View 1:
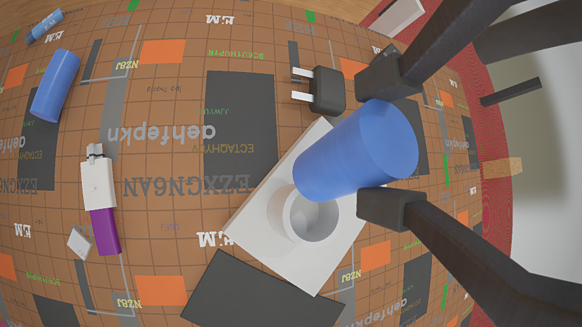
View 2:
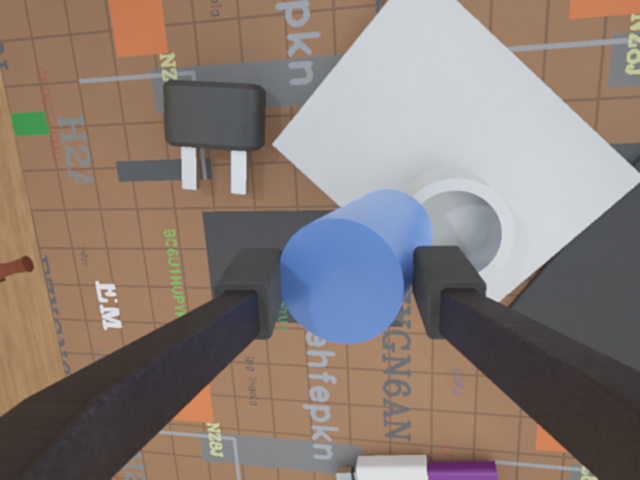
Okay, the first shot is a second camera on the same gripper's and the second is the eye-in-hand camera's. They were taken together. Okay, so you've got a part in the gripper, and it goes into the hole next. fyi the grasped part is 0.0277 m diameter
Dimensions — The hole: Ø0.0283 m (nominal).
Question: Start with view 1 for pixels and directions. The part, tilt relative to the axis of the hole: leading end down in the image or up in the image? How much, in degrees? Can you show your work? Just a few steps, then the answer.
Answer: Leading end at (317, 175)
50 mm back along its center line: (389, 137)
If it were straight, that would be at (389, 159)
The difference has a component of 22.9 px up in the image
At about 3.09 px/mm, that's 22.9 / 3.09 = 7.4 mm
Its back end leans asin(7.4 / 50) = 9° that way, so its leading end points down in the image
Answer: down, 9°
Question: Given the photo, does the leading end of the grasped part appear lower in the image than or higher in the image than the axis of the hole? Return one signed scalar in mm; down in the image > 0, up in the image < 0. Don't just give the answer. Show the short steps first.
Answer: Leading end at (317, 175), hole at (315, 215)
Gap along the axis ≈ 2.7 mm
Pushed straight in, it lands at (315, 175)
Its miss has a component of 39.5 px up in the image
Scale that way ≈ 1.95 px/mm
Offset = 39.5 / 1.95 = 20.3 mm
Answer: -20.3
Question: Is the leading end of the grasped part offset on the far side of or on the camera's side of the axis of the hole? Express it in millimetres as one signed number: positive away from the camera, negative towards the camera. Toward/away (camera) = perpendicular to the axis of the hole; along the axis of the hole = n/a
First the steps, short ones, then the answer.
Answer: View 1: leading end at (317, 175), hole at (315, 215)
View 2: leading end at (387, 233), hole at (453, 235)
Let g be the gap along the axis, d the offset away from view 1's camera, and s the offset downward in view 1
s ≈ -20.3 mm
In view 1 it looks -2.2 mm out along the axis: 0.45 g + 0.87 d + 0.18 s = -2.2
In view 2 it looks -6.4 mm out along the axis: 0.26 g - 0.9 d + 0.35 s = -6.4
Solving: g = 3.0 mm, d = 0.1 mm
Answer: 0.1
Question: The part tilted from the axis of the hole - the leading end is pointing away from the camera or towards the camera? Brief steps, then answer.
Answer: Leading end at (317, 175)
50 mm back along its center line: (389, 137)
If it were straight, that would be at (389, 159)
The difference has a component of 3.6 px away from the camera
At about 2.15 px/mm, that's 3.6 / 2.15 = 1.7 mm
Its back end leans asin(1.7 / 50) = 2° that way, so its leading end points towards the camera
Answer: towards
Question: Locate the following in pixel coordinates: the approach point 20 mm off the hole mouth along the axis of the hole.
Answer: (336, 218)
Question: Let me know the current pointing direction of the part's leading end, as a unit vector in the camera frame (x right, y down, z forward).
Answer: [-0.37, 0.28, 0.89]
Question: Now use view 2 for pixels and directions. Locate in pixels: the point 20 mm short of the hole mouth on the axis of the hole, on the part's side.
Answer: (459, 254)
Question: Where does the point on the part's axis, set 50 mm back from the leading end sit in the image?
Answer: (339, 280)
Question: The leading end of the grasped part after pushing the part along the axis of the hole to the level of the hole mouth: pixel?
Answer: (387, 231)
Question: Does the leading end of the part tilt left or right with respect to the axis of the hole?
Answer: right
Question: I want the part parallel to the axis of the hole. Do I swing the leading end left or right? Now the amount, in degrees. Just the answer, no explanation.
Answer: left, 8°
